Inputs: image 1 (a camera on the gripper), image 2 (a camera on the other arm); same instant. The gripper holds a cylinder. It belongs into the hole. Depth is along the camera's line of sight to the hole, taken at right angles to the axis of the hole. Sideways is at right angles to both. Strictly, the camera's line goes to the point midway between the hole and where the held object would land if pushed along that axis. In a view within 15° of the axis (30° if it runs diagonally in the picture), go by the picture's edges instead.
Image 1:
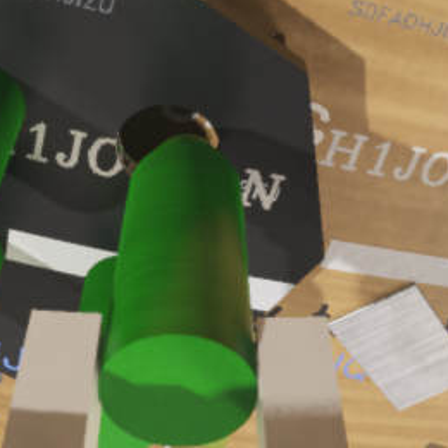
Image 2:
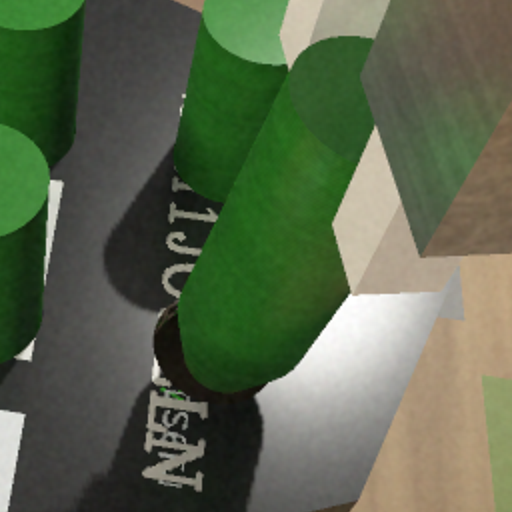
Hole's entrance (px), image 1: (167, 149)
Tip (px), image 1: (186, 162)
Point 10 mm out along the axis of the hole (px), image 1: (164, 179)
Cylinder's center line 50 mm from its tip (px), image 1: (179, 333)
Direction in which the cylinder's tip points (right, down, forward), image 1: [-0.06, -0.31, 0.95]
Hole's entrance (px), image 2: (214, 346)
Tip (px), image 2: (221, 357)
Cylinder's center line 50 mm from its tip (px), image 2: (336, 166)
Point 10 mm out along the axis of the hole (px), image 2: (225, 315)
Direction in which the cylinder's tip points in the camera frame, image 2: [-0.15, 0.62, 0.77]
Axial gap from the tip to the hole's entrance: 3.9 mm
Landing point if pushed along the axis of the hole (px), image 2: (217, 368)
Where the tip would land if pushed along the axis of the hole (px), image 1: (187, 151)
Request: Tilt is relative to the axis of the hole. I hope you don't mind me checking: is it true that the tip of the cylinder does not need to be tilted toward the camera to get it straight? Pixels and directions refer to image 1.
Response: No
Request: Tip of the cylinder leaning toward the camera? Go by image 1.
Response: No
